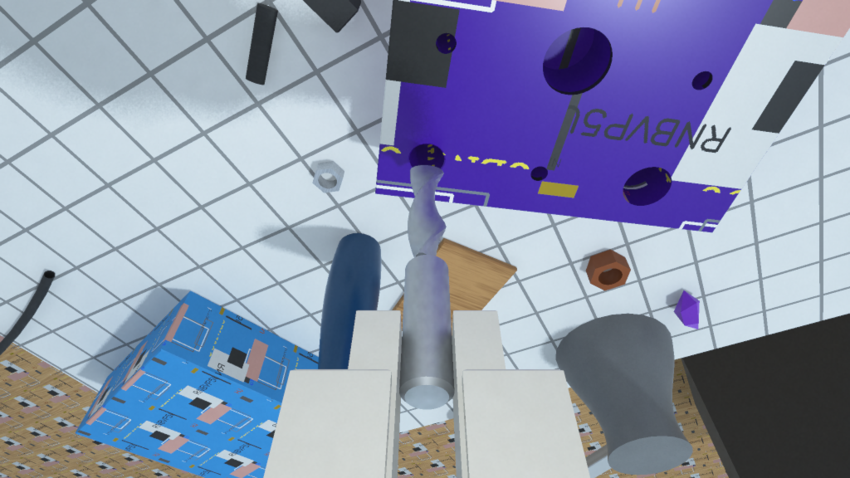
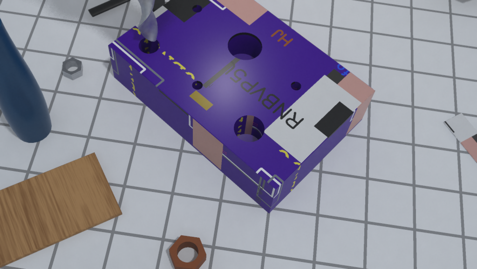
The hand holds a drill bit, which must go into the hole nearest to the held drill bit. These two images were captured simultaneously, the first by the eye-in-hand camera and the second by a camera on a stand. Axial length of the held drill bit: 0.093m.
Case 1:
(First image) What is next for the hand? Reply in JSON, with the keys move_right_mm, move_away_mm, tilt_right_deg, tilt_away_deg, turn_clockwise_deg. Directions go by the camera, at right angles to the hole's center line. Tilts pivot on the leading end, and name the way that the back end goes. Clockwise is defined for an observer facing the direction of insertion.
{"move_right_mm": 0.0, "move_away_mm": 0.4, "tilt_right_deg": 0, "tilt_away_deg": 0, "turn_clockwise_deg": 0}
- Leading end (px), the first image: (426, 171)
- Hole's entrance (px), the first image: (426, 159)
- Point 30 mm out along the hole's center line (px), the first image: (426, 207)
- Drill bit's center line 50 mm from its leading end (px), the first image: (426, 265)
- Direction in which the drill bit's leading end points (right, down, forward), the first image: [0.00, -0.64, 0.77]
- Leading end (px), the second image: (148, 35)
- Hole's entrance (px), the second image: (149, 44)
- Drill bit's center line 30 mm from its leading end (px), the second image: (145, 3)
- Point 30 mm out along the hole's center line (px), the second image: (145, 14)
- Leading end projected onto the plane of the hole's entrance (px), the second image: (149, 44)
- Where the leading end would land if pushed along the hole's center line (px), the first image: (426, 158)
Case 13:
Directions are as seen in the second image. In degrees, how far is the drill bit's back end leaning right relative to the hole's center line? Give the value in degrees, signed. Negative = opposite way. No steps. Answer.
0.2
